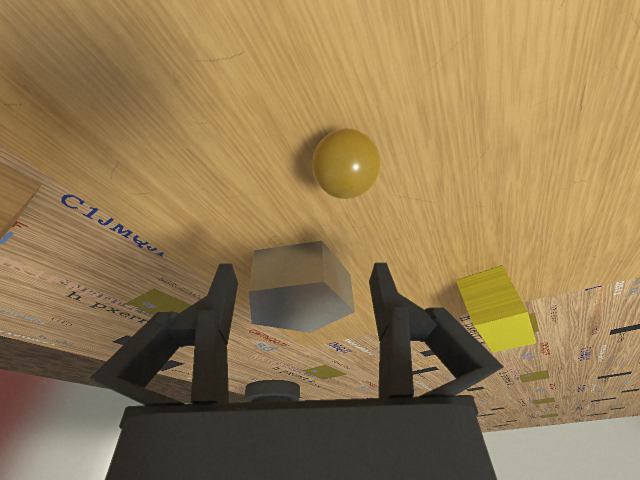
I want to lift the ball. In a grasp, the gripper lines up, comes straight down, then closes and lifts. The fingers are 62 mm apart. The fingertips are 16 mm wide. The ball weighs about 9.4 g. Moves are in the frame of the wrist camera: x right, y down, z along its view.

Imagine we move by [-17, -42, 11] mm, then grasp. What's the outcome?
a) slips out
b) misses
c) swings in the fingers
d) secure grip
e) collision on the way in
e
